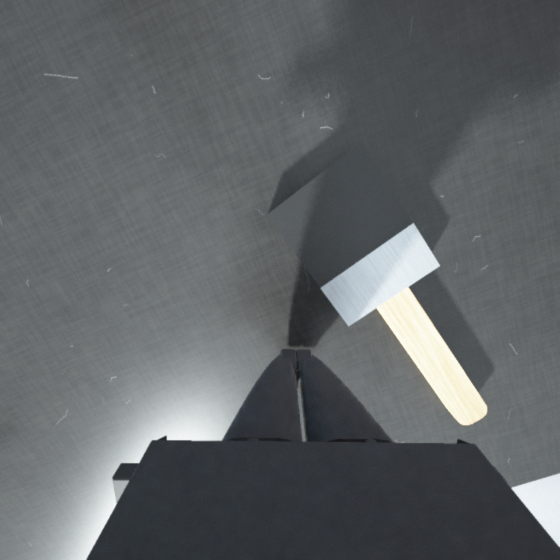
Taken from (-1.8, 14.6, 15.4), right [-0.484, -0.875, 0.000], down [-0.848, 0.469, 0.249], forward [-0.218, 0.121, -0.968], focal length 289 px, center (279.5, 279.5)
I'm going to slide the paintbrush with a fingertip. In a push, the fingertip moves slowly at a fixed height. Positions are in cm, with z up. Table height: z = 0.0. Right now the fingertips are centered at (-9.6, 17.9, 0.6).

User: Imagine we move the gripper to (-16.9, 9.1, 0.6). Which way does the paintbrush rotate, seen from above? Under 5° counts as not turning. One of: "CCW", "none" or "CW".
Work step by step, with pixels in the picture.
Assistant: The push goes from (295, 358) to (485, 391).
In the picture, it goes mostly right.
The center of mass is at (382, 283).
The push's line passes below the center of mass.
Pushing right, below the center of mass, turns it counterclockwise.
Answer: CCW
